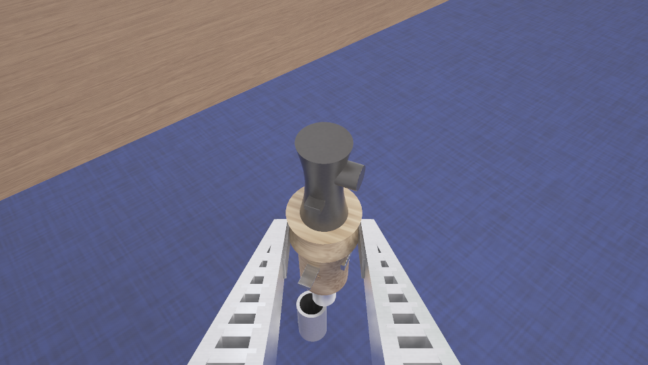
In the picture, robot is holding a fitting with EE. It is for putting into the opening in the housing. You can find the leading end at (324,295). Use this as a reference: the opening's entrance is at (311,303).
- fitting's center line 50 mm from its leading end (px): (324,222)
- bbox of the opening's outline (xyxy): [299, 292, 323, 314]
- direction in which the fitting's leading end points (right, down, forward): [0.00, 0.64, 0.77]
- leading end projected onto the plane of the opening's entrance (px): (324,302)
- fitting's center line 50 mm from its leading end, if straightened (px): (323,211)

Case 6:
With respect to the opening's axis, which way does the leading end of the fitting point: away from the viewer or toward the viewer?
away

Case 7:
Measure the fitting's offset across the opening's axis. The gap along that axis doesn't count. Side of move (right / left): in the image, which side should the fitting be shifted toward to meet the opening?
Left

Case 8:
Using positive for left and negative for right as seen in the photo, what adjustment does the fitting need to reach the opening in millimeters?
+4.9 mm
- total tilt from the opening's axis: 4.9°
